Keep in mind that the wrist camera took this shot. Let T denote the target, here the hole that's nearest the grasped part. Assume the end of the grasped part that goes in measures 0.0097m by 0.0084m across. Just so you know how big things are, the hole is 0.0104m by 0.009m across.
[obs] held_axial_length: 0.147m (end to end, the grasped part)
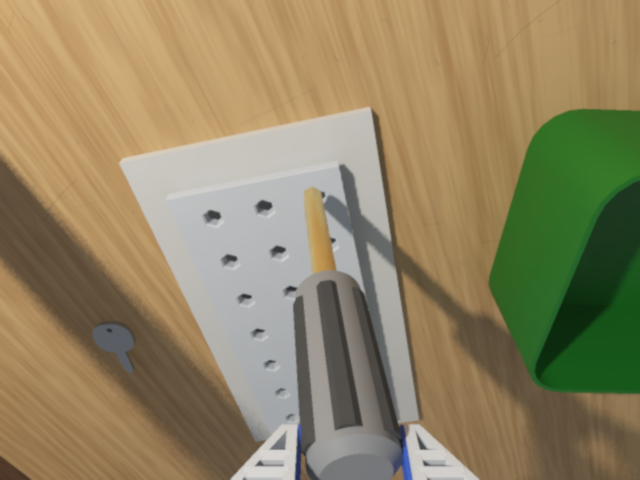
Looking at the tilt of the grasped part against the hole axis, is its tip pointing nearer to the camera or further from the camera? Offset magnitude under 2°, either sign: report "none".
none
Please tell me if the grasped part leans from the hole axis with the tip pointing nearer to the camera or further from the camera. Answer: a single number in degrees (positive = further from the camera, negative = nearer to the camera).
1
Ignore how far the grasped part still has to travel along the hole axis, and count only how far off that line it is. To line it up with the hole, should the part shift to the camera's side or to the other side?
the other side
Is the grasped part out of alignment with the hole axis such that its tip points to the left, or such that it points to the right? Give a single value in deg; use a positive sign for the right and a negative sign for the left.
-5
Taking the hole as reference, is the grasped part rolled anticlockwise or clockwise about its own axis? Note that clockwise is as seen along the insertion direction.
Clockwise
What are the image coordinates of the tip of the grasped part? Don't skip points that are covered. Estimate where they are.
[312, 194]
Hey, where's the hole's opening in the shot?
[317, 199]
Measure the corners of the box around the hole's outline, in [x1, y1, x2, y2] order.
[308, 191, 326, 207]
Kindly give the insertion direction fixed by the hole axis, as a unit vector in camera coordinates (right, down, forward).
[0.00, -0.56, 0.83]
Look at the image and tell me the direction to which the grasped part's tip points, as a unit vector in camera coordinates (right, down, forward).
[-0.09, -0.54, 0.84]
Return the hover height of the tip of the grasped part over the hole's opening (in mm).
11.9
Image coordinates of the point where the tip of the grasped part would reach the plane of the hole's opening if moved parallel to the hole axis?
[312, 183]
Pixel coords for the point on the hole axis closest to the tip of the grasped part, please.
[317, 210]
